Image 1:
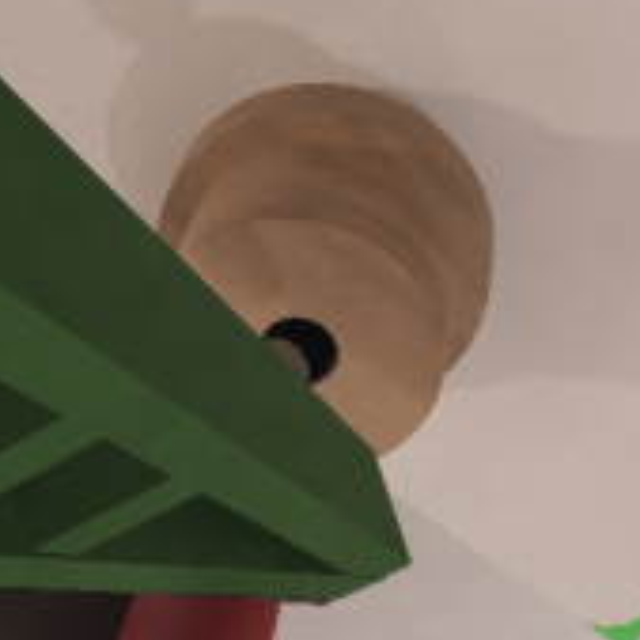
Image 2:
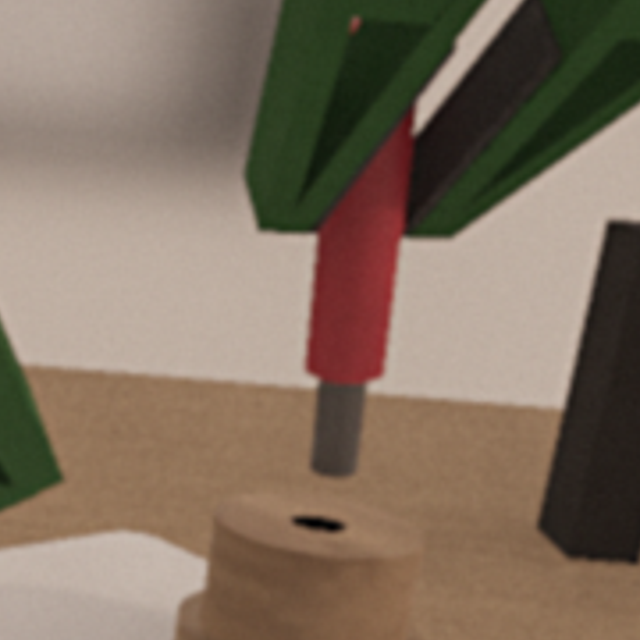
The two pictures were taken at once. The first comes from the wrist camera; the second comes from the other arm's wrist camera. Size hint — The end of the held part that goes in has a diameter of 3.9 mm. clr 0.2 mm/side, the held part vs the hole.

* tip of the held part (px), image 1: (274, 369)
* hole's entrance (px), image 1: (299, 352)
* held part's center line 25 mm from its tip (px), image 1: (209, 597)
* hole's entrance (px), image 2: (318, 523)
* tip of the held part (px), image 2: (333, 469)
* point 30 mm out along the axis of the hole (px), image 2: (381, 161)
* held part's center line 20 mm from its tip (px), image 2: (359, 229)
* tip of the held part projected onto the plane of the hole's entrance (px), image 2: (322, 531)
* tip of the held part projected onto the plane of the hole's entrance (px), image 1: (289, 318)

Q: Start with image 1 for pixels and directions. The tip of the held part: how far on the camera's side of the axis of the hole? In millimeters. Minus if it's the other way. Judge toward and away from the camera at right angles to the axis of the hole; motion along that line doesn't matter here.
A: 2.0

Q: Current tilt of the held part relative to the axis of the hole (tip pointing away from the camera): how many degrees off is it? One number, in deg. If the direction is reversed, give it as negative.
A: 9

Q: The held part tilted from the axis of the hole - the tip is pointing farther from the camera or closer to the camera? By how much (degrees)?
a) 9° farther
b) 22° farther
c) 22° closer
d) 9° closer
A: a

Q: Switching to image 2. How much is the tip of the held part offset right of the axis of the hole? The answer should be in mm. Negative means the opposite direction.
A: 0.4

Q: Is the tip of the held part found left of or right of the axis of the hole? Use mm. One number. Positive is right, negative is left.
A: 0.4
